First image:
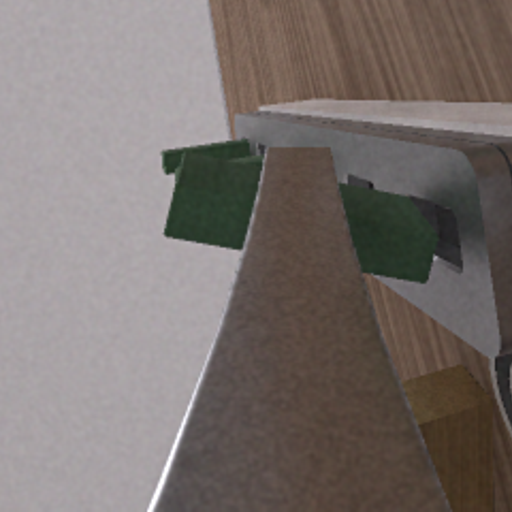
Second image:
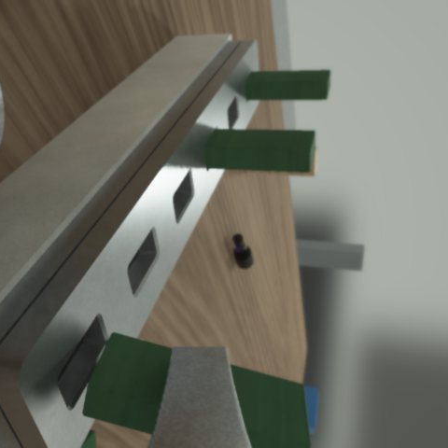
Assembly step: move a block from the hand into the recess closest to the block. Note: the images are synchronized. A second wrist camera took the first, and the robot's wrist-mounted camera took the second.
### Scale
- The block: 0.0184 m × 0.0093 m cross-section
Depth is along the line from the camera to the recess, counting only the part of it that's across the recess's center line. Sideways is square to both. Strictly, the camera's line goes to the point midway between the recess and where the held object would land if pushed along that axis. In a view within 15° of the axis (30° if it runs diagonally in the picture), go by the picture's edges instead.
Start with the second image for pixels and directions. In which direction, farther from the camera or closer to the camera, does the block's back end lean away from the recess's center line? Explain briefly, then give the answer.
If it were straight, the block would be seen about 63° from end-on
It's seen about 83° from end-on
Its back end leans 83 - 63 = 20° farther from the camera, so its tip points closer to the camera
Answer: Farther
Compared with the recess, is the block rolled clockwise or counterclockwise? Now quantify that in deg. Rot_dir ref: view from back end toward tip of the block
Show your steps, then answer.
Across its tip, its midline runs from (94, 385) to (100, 356)
Matched to the recess, that would run from (96, 382) to (99, 359)
So it's rolled about 13° clockwise
Answer: 13 degrees clockwise
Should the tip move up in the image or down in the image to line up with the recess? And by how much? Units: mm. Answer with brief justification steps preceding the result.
Tip at (97, 371), recess at (85, 360)
Gap along the axis ≈ 4.2 mm
Pushed straight in, it lands at (80, 368)
Its miss has a component of 8.7 px down in the image
Scale that way ≈ 4.66 px/mm
Offset = 8.7 / 4.66 = 1.9 mm
Answer: 1.9 mm up
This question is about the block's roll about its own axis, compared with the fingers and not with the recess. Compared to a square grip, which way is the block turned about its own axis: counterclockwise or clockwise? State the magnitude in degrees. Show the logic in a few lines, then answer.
Across its tip, its midline runs from (94, 385) to (100, 356)
Square in the fingers, that would run from (93, 387) to (101, 354)
So it's rolled about 10° counterclockwise
Answer: 10 degrees counterclockwise
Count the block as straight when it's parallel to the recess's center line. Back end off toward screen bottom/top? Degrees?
Toward screen bottom, 5°
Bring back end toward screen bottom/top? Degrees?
Toward screen top, 5°
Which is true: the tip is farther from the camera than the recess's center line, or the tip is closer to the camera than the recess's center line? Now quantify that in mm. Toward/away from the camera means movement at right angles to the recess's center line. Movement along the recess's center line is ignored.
1.3 mm closer
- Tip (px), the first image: (417, 237)
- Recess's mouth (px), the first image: (431, 230)
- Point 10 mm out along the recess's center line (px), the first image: (384, 240)
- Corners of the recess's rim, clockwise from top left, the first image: (405, 196), (453, 213), (461, 271), (411, 245)
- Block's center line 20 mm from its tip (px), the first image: (316, 217)
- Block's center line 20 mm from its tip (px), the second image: (184, 395)
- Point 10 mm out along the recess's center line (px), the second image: (125, 367)
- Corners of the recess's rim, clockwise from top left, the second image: (99, 314), (108, 343), (70, 409), (58, 379)
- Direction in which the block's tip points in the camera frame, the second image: [-0.96, -0.26, 0.01]
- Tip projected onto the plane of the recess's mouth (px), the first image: (437, 232)
